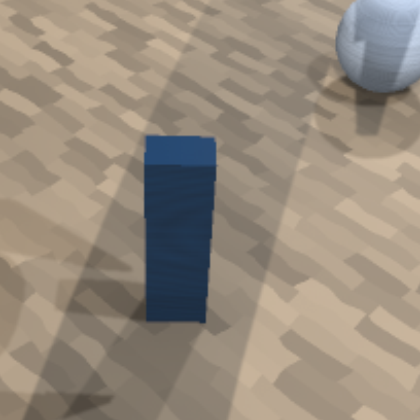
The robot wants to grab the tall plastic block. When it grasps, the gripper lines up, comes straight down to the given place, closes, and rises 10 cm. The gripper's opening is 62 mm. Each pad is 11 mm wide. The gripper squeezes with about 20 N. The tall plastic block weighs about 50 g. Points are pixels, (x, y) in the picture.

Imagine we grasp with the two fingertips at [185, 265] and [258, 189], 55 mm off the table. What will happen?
A finger catches its edge, and pushes it aside.
